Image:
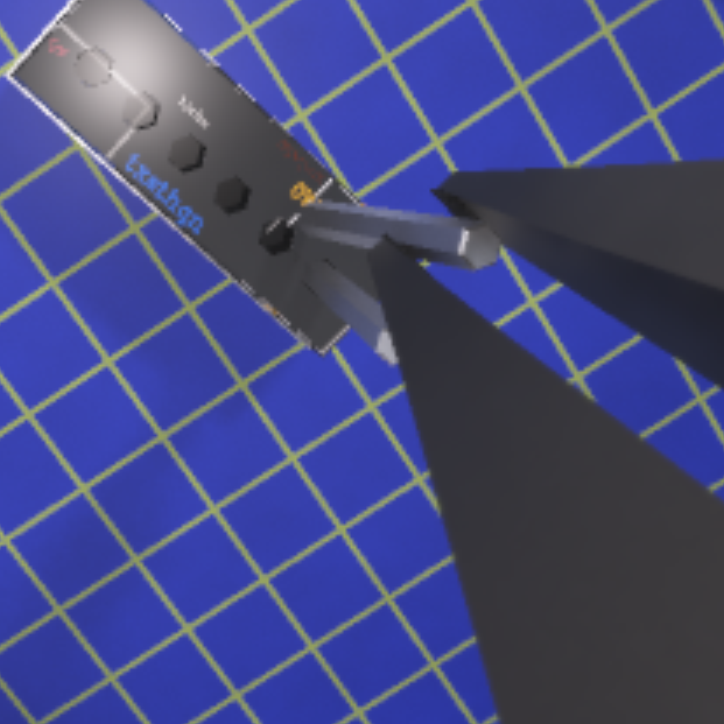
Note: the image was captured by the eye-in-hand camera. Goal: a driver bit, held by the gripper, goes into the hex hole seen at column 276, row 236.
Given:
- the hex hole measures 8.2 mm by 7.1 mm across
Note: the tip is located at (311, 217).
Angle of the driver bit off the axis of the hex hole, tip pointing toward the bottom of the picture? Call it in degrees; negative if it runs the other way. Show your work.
Tip at (311, 217)
50 mm back along its center line: (440, 239)
If it were straight, that would be at (387, 266)
The difference has a component of 25.2 px toward the top of the picture
At about 6.41 px/mm, that's 25.2 / 6.41 = 3.9 mm
Its tail end leans asin(3.9 / 50) = 4° that way, so its tip points toward the bottom of the picture
Final answer: 4
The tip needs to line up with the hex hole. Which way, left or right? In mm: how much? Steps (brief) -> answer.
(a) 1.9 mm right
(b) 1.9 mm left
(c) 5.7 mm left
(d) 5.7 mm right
Tip at (311, 217), hex hole at (276, 236)
Gap along the axis ≈ 7.0 mm
Pushed straight in, it lands at (304, 212)
Its miss has a component of 26.7 px right
Scale that way ≈ 4.68 px/mm
Offset = 26.7 / 4.68 = 5.7 mm
Final answer: c
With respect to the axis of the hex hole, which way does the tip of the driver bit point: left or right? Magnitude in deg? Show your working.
Tip at (311, 217)
50 mm back along its center line: (440, 239)
If it were straight, that would be at (387, 266)
The difference has a component of 54.0 px right
At about 6.39 px/mm, that's 54.0 / 6.39 = 8.5 mm
Its tail end leans asin(8.5 / 50) = 10° that way, so its tip points left
Final answer: left, 10°
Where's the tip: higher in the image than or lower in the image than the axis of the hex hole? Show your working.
Tip at (311, 217), hex hole at (276, 236)
Gap along the axis ≈ 7.0 mm
Pushed straight in, it lands at (304, 212)
Its miss has a component of 24.0 px toward the top of the picture
Scale that way ≈ 4.68 px/mm
Offset = 24.0 / 4.68 = 5.1 mm
Final answer: higher
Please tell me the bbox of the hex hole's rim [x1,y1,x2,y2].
[258, 218, 294, 254]
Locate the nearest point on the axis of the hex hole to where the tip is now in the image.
(283, 242)
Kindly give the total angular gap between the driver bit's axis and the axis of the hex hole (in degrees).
11°
